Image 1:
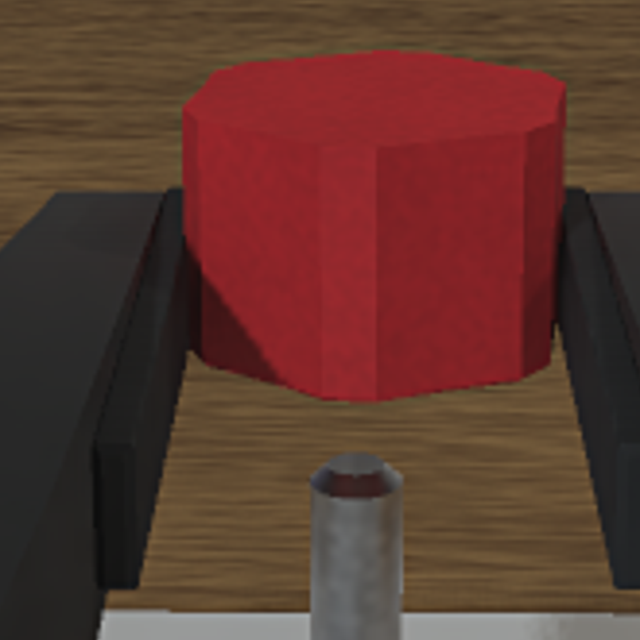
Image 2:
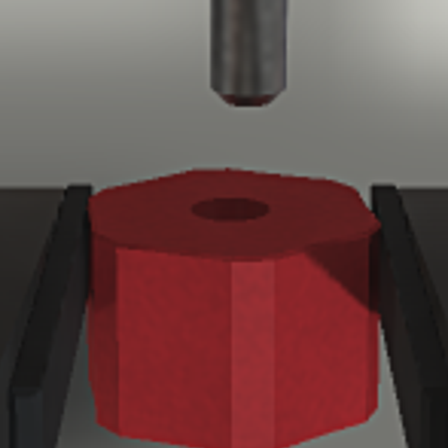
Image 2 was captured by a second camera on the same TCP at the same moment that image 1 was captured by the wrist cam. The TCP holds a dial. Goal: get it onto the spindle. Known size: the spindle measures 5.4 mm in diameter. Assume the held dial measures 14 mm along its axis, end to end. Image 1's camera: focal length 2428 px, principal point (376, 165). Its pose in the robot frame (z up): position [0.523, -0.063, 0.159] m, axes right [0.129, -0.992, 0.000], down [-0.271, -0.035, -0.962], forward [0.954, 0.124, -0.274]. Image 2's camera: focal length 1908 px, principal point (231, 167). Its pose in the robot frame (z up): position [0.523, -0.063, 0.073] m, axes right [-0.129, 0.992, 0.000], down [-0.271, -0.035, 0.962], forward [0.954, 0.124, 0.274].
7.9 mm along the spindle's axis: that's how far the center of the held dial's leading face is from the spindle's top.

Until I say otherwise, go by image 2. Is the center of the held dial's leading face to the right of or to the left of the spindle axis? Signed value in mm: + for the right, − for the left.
-1
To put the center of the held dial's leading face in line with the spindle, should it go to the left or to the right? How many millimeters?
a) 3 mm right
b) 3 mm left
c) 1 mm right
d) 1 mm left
c
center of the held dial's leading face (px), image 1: (377, 334)
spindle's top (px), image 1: (355, 463)
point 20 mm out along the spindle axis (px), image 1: (355, 128)
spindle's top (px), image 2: (248, 101)
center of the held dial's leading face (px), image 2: (230, 209)
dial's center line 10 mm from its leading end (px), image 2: (230, 341)
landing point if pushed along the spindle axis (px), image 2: (230, 101)
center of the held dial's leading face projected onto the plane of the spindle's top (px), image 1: (377, 463)
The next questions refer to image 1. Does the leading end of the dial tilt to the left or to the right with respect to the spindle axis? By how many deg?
0°
